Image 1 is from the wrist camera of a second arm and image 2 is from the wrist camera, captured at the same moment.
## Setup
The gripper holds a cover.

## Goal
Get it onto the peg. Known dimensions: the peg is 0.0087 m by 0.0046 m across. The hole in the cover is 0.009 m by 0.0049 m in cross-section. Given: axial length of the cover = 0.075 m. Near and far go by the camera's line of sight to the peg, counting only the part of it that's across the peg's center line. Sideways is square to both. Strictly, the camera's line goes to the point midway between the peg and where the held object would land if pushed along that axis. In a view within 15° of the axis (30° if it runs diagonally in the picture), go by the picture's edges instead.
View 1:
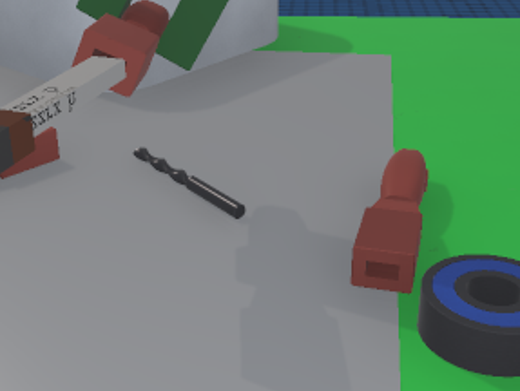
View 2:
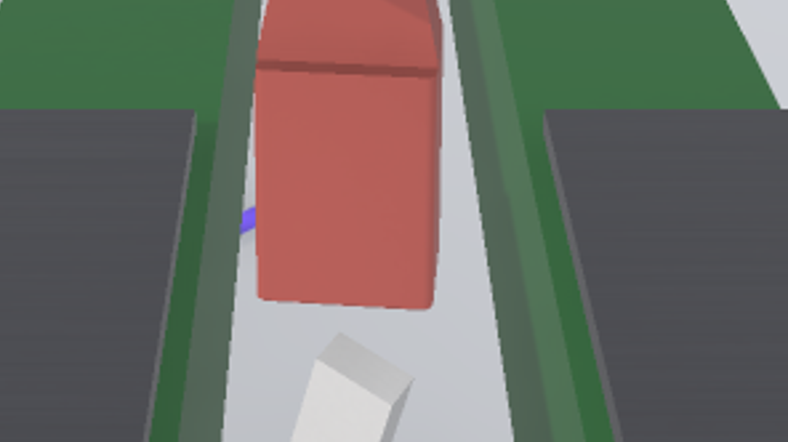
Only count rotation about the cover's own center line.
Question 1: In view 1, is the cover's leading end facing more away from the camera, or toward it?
toward

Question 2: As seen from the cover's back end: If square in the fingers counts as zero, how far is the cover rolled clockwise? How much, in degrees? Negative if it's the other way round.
6
